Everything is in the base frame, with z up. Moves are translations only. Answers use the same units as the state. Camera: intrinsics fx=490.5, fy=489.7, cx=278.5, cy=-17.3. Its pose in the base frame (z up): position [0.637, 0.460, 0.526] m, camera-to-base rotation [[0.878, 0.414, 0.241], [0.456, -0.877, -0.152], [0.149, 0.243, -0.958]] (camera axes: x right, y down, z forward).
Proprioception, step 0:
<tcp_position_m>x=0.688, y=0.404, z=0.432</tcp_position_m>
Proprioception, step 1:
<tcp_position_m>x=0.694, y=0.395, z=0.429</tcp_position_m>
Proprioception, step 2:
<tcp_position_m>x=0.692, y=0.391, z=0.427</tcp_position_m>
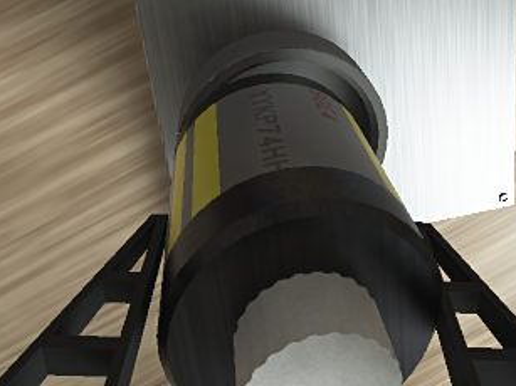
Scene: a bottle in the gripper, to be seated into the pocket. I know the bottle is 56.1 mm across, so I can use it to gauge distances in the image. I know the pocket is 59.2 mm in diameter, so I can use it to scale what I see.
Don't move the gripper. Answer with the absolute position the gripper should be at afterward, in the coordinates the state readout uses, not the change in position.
x=0.692, y=0.391, z=0.427
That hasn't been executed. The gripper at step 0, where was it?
x=0.688, y=0.404, z=0.432
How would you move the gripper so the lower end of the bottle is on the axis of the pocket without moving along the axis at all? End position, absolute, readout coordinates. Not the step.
x=0.700, y=0.390, z=0.427
